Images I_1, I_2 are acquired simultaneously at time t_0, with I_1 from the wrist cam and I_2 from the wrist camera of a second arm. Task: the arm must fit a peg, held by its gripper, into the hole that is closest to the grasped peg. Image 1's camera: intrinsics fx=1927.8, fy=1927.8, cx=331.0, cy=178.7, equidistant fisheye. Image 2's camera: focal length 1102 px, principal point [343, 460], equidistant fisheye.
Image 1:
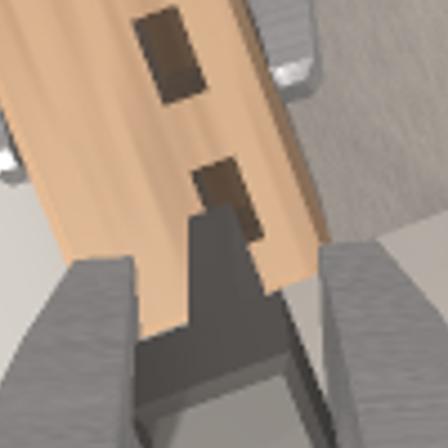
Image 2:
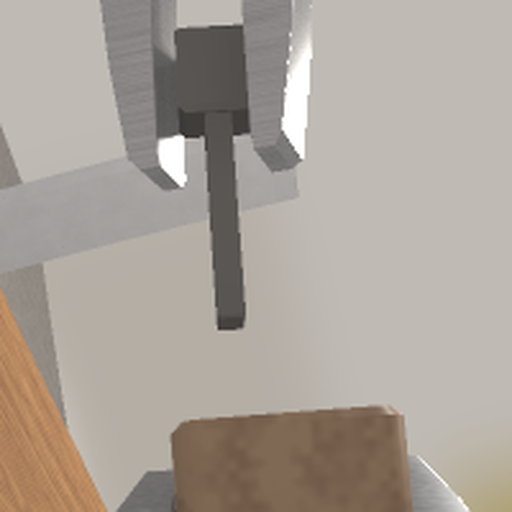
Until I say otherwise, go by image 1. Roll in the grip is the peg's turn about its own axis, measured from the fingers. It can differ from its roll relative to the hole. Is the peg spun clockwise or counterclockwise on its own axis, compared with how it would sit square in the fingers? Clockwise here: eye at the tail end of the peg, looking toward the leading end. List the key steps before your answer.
Across its leading end, its midline runs from [204, 257] to [246, 242]
Square in the fingers, that would run from [203, 251] to [248, 248]
So it's rolled about 17° counterclockwise
Answer: Counterclockwise

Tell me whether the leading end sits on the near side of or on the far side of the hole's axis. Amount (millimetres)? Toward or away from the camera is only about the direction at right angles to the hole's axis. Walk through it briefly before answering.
Image 1: leading end at [225, 250], hole at [227, 204]
Image 2: leading end at [231, 323], hole at [241, 456]
Let g be the gap along the axis, d the offset away from image 1's camera, and s the offset to the right in image 1
s ≈ -0.5 mm
In image 1 it looks 4.2 mm out along the axis: 0.29 g + 0.96 d = 4.2
In image 2 it looks 19.8 mm out along the axis: 0.99 g - 0.11 d - 0.03 s = 19.8
Solving: g = 19.8 mm, d = -1.6 mm
Answer: 1.6 mm to the near side

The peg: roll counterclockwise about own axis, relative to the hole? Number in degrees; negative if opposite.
1
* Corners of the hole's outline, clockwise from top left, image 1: [189, 171], [234, 155], [265, 237], [221, 253]
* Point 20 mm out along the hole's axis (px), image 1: [232, 267]
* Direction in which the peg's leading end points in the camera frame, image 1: [-0.07, -0.27, 0.96]
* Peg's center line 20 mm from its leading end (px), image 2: [222, 198]
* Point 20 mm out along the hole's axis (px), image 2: [231, 324]
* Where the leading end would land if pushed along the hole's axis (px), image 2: [241, 455]
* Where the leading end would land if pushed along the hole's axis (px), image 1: [221, 190]
